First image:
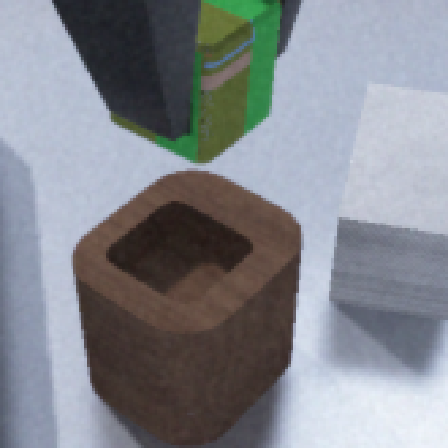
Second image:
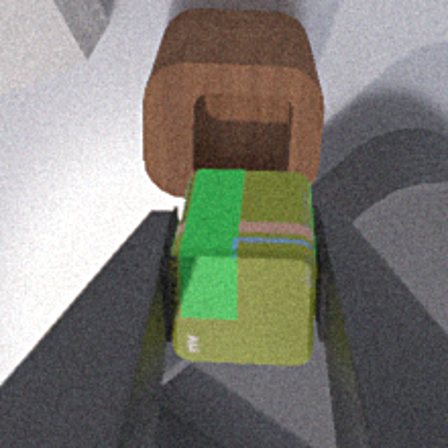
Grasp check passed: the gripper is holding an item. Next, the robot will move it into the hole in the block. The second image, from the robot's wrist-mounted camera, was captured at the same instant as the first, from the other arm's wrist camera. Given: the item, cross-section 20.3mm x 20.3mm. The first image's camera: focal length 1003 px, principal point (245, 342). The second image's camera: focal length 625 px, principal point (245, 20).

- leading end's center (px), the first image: (190, 118)
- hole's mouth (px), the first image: (179, 250)
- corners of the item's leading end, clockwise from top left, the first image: (109, 121), (180, 73), (269, 114), (202, 167)
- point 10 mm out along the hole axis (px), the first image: (178, 210)
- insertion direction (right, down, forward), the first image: [-0.02, 0.65, 0.76]
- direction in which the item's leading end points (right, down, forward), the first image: [-0.07, 0.68, 0.73]
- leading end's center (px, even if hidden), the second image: (249, 219)
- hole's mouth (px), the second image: (241, 138)
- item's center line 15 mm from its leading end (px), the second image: (244, 282)
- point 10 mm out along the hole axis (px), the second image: (241, 163)
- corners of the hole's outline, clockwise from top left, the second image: (193, 92), (294, 96), (287, 182), (191, 178)
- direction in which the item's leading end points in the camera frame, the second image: [0.06, -0.33, 0.94]
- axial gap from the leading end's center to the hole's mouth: 33.8 mm
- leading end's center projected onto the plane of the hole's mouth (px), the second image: (248, 120)
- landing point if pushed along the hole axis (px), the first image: (193, 264)
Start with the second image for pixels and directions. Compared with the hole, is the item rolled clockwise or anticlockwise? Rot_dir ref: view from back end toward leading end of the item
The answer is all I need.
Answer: anticlockwise
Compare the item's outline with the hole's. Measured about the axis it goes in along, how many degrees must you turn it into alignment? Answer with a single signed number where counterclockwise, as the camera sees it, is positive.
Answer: -3 degrees
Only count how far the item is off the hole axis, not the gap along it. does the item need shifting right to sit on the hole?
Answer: no
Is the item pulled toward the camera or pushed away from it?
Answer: pulled
